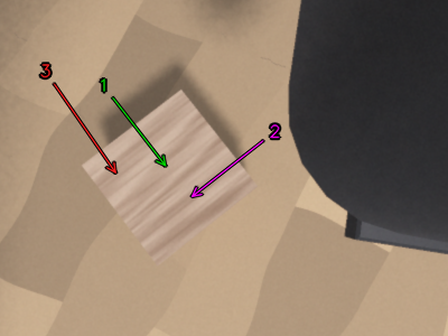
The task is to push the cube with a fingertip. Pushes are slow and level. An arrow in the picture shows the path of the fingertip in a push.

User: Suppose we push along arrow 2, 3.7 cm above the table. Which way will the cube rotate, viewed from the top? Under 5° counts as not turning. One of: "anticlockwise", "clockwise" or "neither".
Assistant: clockwise
